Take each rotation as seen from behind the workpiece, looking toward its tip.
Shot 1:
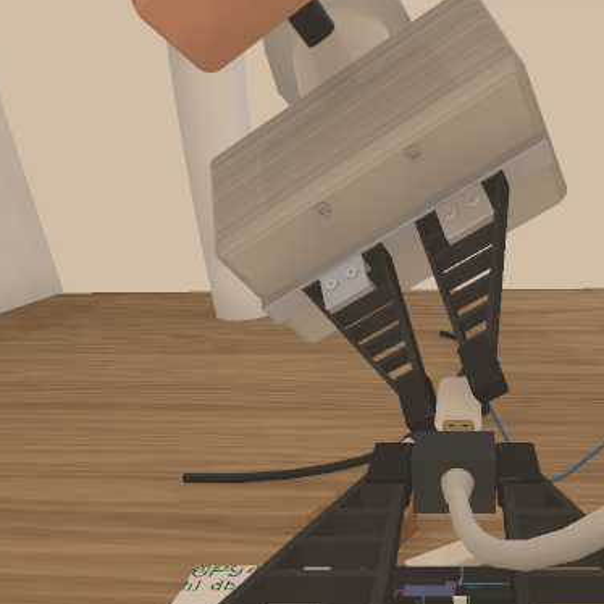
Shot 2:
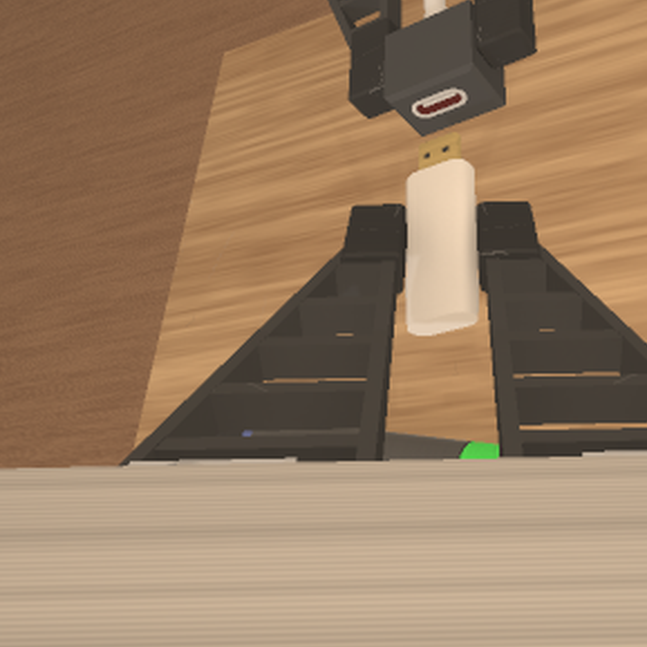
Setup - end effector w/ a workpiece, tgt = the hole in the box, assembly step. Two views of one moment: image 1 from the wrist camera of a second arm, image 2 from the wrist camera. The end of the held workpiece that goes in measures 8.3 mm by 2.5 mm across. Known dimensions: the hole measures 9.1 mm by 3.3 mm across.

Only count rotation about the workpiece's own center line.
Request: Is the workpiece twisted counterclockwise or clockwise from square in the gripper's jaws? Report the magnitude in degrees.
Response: counterclockwise, 29°
